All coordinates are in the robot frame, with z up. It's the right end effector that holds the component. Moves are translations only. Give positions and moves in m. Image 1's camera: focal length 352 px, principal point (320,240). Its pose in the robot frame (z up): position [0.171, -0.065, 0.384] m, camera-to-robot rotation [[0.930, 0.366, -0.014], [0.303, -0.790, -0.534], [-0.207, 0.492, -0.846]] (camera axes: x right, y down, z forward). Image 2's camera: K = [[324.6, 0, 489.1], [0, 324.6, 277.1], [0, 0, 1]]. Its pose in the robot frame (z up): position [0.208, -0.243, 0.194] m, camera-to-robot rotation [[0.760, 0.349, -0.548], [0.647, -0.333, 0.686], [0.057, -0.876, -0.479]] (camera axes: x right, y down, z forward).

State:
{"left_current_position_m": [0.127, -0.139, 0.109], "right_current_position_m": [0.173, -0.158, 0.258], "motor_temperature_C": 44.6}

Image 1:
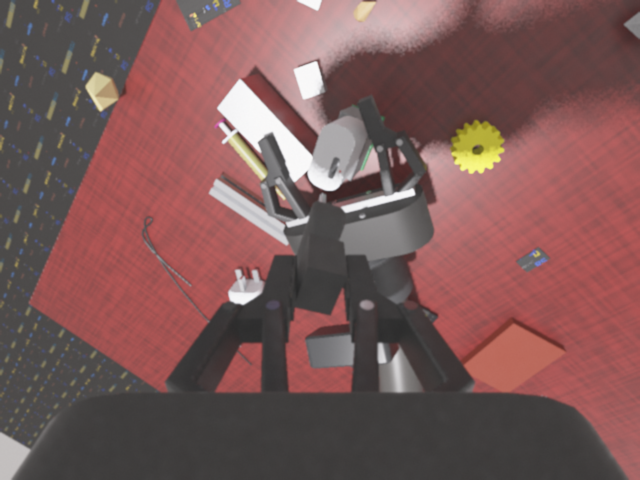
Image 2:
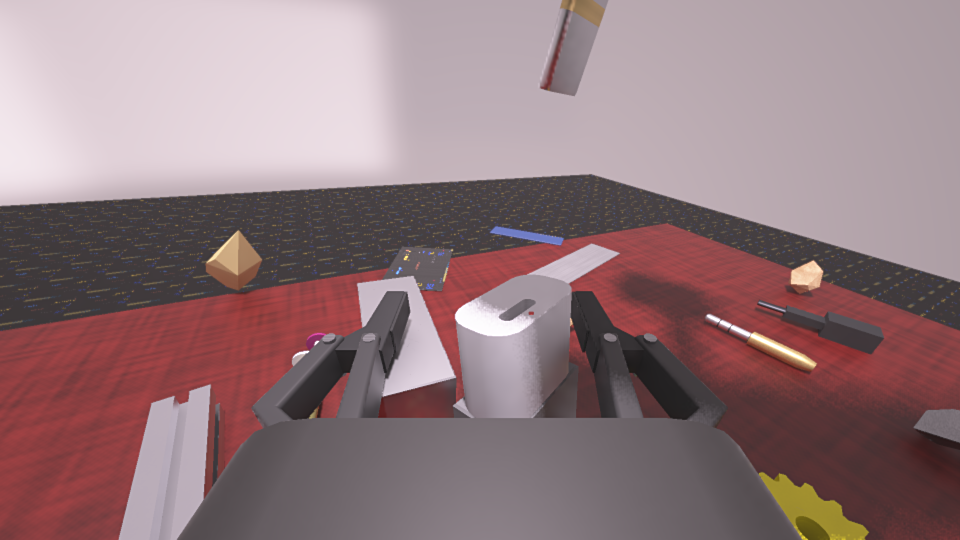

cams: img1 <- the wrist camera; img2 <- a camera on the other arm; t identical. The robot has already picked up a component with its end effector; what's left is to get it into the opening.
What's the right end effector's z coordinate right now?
0.258
